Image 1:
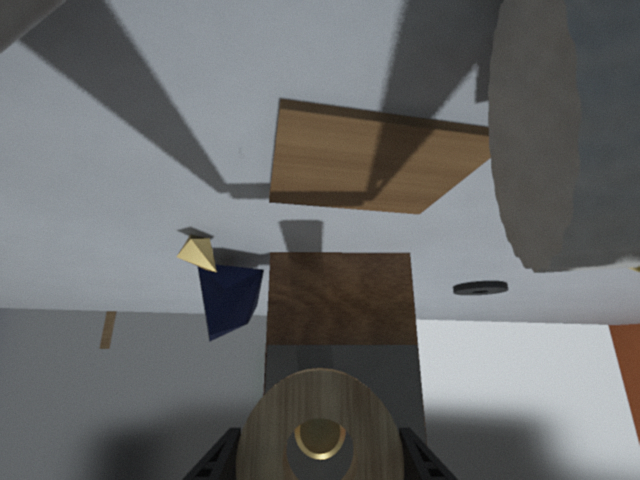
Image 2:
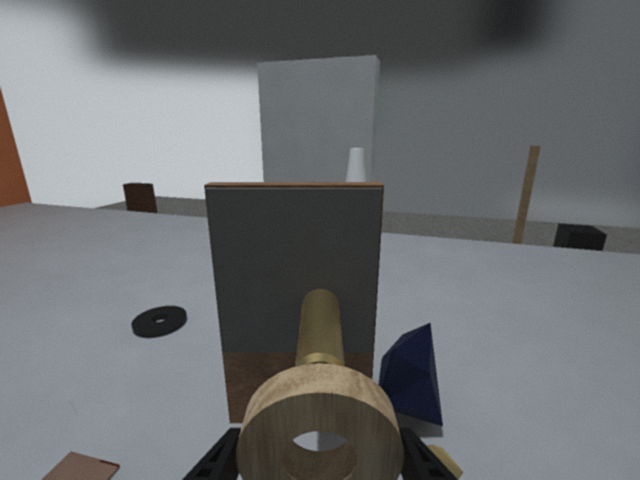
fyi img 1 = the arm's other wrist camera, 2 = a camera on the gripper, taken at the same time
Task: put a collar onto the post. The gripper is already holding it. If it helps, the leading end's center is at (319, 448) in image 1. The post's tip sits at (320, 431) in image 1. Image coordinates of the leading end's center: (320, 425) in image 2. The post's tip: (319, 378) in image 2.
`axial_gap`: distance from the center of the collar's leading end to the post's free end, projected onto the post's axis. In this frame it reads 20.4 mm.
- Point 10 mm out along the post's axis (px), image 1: (320, 438)
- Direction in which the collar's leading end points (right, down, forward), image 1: [0.00, 0.31, 0.95]
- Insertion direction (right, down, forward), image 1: [-0.01, 0.31, 0.95]
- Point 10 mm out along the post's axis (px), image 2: (319, 399)
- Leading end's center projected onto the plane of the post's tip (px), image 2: (320, 377)
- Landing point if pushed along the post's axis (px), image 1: (319, 431)
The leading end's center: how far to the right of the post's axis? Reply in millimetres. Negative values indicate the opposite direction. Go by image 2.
0.2
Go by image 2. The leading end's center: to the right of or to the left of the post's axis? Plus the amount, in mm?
0.2 mm right
